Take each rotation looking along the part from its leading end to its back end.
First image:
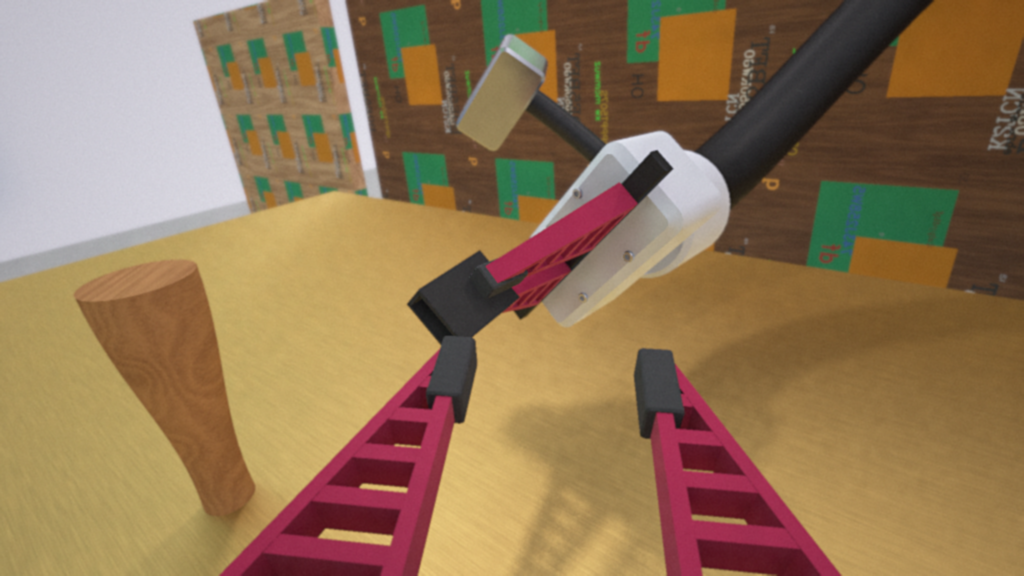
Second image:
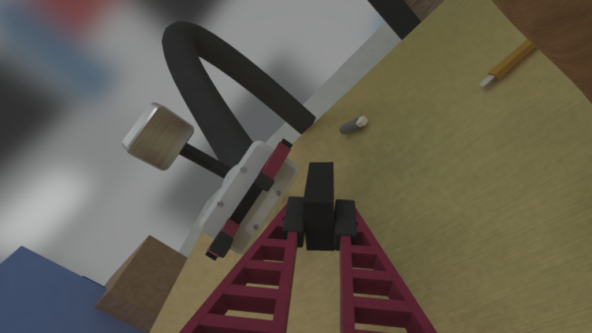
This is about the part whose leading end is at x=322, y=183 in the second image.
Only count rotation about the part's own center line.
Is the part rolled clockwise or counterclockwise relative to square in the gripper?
Clockwise
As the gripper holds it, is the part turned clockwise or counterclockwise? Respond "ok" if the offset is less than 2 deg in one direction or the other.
Clockwise
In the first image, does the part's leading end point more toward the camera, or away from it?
Toward
